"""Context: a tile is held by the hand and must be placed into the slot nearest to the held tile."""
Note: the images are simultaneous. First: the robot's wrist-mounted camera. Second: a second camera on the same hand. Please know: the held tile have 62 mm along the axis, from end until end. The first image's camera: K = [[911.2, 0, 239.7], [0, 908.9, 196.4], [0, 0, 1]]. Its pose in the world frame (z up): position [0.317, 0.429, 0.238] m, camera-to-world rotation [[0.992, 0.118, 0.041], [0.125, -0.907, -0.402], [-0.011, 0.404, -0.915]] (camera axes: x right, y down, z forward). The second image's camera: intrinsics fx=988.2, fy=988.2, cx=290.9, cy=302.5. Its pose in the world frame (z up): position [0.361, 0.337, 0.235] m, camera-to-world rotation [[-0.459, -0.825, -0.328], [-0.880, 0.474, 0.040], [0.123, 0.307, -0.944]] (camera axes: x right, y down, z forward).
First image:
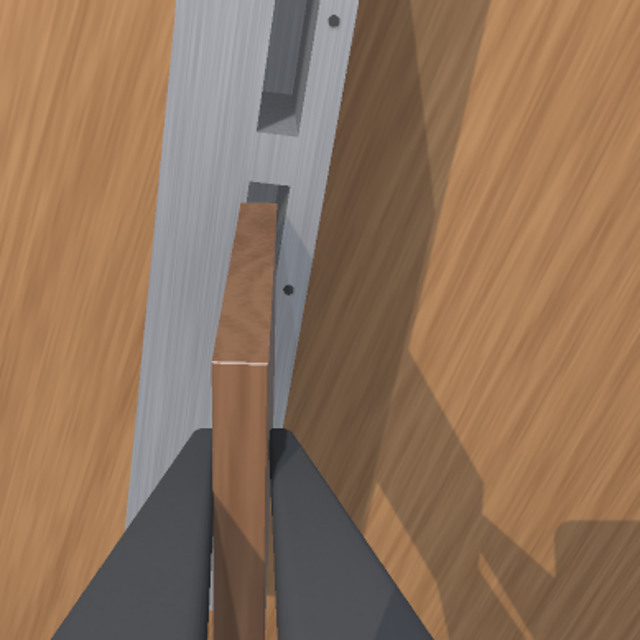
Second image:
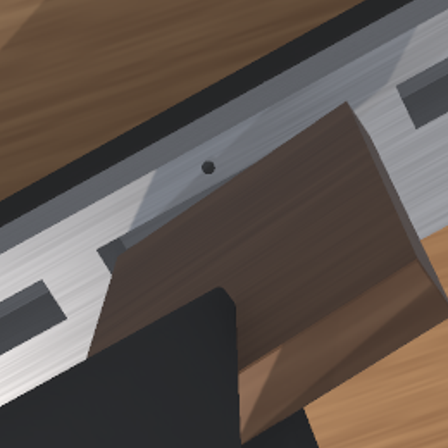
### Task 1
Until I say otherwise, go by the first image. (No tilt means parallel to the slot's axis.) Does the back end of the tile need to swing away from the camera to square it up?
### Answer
Yes
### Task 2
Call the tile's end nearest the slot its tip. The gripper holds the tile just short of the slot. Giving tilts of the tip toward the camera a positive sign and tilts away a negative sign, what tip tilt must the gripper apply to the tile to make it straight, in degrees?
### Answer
+7°
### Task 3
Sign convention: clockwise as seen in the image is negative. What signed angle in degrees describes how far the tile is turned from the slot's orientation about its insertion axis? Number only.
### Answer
7
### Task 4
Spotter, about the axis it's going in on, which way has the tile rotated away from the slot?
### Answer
Counterclockwise
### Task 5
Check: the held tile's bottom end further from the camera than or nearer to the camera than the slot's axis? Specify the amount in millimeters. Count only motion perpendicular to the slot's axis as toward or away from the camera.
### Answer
further, 2.5 mm
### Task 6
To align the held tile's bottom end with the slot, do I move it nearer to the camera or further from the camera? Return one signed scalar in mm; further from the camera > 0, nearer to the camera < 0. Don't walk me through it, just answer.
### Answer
-2.5
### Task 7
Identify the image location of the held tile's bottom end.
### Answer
(257, 308)
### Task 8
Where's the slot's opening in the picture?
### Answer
(254, 285)
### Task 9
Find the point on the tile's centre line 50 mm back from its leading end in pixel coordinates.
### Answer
(244, 459)
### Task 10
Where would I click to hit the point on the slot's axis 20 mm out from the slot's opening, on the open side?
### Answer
(255, 343)
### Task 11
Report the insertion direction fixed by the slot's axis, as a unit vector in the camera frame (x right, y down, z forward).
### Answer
[0.01, -0.40, 0.91]
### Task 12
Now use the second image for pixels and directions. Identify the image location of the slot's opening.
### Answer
(228, 204)
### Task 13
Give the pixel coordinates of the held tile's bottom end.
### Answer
(241, 197)
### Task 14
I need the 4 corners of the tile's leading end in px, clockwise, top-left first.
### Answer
(117, 255), (346, 100), (370, 136), (144, 288)
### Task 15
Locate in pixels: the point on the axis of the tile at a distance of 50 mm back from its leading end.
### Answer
(243, 347)
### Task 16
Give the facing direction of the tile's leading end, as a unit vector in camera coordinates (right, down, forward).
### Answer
[-0.05, -0.41, 0.91]
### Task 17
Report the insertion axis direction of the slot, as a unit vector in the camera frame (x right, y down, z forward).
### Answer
[-0.12, -0.31, 0.94]
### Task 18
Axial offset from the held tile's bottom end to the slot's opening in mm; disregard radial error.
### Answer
4.4 mm
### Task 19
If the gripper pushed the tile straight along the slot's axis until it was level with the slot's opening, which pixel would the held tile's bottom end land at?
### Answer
(239, 191)
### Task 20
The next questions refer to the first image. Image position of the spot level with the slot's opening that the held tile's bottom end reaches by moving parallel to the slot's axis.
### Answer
(257, 296)
